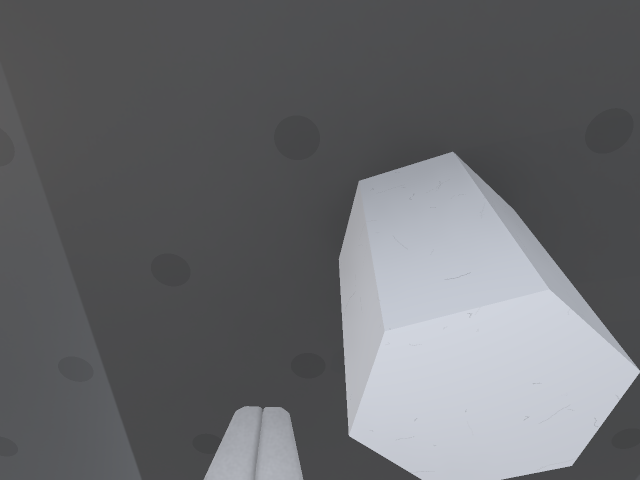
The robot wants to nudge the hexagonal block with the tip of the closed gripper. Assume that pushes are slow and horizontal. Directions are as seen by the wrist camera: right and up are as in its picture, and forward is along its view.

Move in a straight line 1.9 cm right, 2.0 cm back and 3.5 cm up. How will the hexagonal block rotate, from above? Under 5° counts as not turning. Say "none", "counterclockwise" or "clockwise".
clockwise
